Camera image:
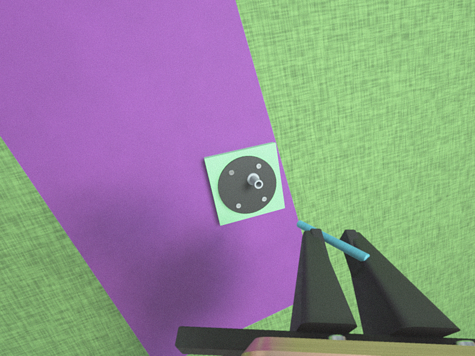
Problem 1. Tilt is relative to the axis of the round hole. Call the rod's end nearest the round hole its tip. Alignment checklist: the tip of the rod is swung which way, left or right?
left

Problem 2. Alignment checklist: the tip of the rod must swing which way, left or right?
right

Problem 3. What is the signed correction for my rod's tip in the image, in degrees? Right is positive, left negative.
20°
